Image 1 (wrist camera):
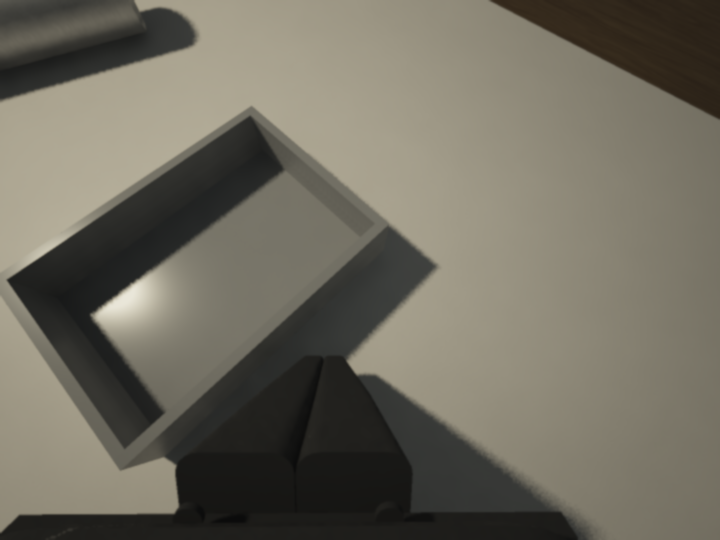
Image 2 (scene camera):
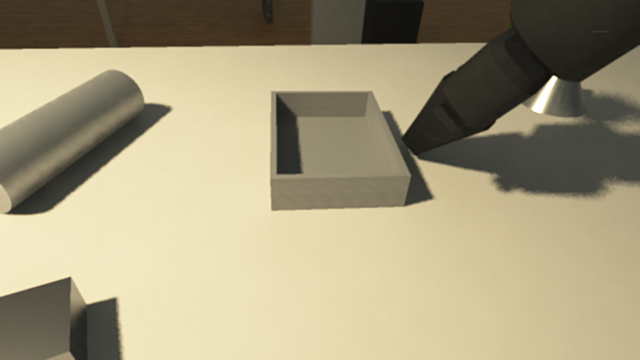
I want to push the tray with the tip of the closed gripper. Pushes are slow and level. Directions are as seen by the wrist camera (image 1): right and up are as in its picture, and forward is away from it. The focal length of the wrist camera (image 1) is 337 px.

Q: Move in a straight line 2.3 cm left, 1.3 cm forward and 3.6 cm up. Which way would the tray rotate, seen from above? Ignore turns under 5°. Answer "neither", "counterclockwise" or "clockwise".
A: counterclockwise
